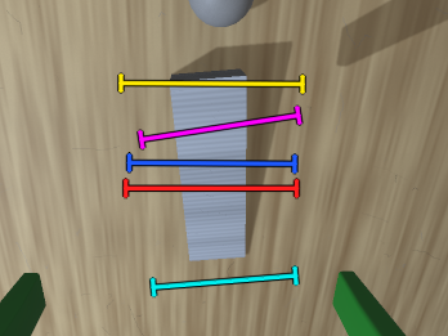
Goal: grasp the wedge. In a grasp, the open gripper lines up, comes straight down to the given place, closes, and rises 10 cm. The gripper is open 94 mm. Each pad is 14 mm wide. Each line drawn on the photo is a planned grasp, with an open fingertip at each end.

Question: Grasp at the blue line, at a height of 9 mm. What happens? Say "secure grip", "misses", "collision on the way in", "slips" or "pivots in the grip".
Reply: secure grip
